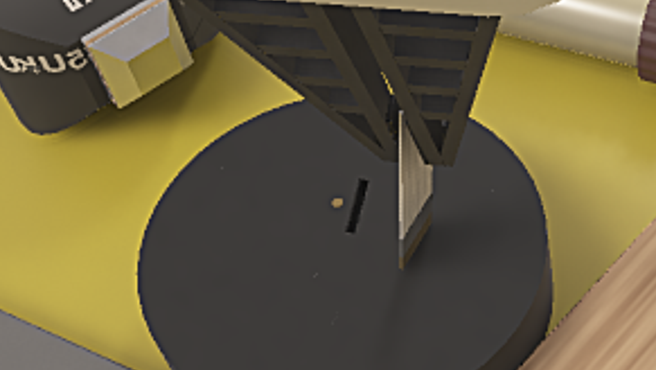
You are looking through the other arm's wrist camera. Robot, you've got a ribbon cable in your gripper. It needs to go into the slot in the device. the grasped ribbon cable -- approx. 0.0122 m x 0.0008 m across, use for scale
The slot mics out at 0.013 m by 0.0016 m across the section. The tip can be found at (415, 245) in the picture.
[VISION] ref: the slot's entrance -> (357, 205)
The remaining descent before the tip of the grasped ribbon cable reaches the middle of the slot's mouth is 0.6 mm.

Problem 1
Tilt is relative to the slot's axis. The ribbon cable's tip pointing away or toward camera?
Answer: away
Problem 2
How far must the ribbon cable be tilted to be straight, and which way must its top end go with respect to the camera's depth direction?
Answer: 4 degrees, top end away from the camera
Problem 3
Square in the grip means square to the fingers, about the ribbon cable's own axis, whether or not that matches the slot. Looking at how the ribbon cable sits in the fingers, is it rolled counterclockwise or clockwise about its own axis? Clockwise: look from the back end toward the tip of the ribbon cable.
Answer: clockwise
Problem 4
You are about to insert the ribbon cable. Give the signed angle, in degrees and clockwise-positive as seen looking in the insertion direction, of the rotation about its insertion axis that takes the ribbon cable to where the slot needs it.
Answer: -16°
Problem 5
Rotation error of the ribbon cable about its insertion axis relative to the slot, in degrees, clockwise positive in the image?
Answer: +16
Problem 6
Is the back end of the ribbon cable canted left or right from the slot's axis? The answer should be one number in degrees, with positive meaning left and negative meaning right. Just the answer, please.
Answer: -8
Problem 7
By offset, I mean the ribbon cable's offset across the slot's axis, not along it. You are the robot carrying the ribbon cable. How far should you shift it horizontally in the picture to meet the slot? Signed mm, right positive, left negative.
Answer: -8.5 mm
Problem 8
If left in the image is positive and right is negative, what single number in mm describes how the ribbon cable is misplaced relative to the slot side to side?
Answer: -8.5 mm
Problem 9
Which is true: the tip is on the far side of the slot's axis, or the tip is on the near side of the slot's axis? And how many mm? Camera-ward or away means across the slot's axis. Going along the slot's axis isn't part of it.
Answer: 13.2 mm to the near side
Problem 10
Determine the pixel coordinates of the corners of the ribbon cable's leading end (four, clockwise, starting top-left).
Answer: (427, 220), (431, 222), (402, 269), (399, 268)
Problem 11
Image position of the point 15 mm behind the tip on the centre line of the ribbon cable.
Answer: (416, 199)
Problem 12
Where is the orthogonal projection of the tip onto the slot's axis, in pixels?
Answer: (357, 203)
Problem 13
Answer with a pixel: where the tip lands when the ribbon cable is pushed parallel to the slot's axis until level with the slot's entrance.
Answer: (416, 246)
